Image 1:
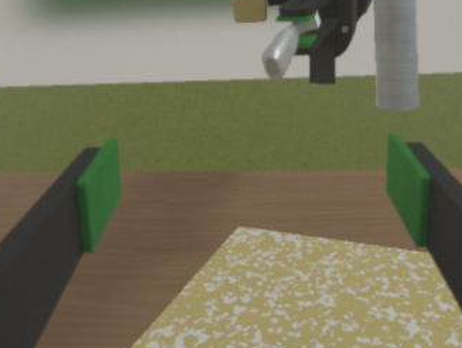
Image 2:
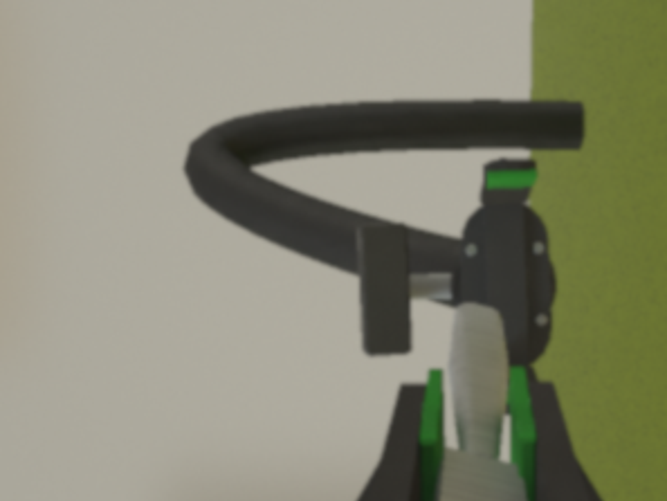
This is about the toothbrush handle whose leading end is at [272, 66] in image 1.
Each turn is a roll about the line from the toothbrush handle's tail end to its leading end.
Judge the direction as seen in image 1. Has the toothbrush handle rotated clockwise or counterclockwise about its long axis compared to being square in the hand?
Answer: counterclockwise
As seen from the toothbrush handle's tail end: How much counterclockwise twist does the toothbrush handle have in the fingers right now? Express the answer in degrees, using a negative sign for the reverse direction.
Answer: -16
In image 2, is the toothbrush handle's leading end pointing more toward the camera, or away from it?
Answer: away
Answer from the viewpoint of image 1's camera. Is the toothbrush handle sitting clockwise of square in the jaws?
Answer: no
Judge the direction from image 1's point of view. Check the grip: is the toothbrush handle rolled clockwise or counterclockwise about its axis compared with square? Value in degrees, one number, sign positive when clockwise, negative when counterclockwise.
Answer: -16
